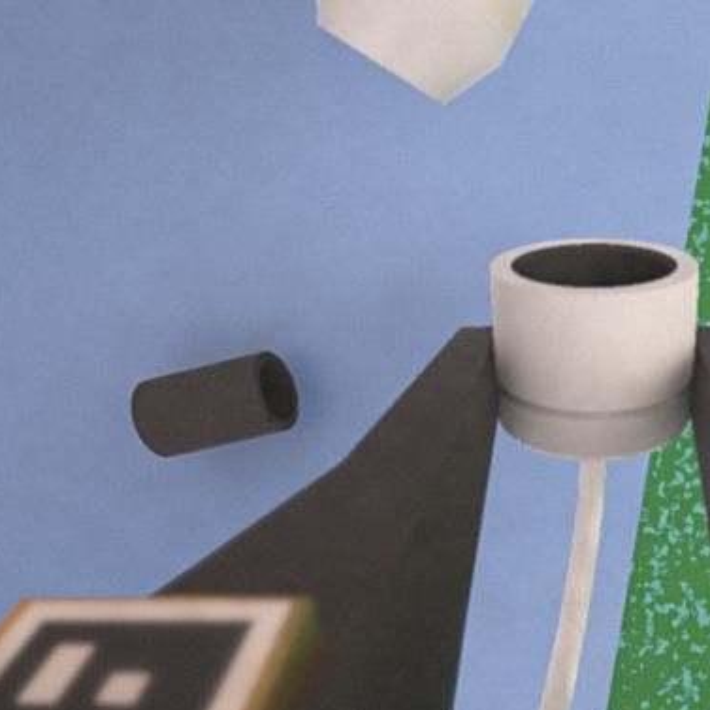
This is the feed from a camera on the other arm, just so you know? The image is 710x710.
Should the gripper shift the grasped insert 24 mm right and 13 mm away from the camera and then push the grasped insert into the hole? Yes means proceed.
No. Tilt the grasped insert's back end 32 degrees left and 7 degrees toward the camera, pivoting on its leading end. Then make that move, and push it straight in.

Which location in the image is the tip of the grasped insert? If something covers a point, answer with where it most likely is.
(382, 66)

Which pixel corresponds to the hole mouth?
(594, 263)

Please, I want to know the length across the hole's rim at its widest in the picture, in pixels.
155 px

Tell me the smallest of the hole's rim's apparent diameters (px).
42 px

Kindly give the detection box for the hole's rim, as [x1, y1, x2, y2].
[516, 244, 671, 286]

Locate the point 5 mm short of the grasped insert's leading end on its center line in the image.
(404, 21)

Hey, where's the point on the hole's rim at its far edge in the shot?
(586, 244)

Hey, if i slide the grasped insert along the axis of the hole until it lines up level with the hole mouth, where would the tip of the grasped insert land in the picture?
(409, 297)
